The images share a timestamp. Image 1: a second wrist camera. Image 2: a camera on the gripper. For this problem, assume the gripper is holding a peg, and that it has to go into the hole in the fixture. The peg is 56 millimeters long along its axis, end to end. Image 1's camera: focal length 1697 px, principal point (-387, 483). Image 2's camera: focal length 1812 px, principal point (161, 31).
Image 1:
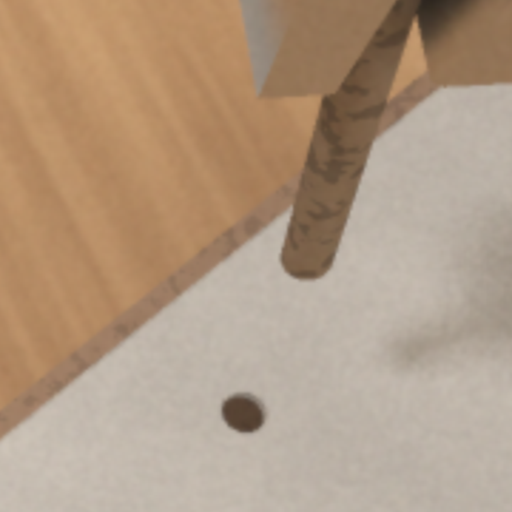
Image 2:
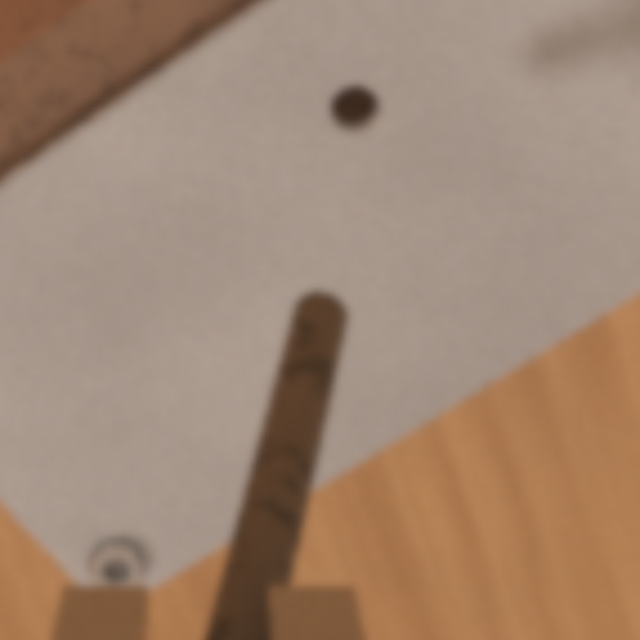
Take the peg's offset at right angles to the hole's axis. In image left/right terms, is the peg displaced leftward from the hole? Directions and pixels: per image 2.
Yes

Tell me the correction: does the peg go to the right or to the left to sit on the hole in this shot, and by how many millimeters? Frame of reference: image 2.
To the right, 5 millimeters

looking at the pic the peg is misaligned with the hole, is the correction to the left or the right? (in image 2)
to the right

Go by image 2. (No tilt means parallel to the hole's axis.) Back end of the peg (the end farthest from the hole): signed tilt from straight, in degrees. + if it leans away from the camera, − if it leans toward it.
-2°

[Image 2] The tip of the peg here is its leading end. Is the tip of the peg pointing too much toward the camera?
No

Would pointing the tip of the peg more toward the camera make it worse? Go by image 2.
No

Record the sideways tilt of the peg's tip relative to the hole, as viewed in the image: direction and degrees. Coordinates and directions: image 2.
Right, 11°
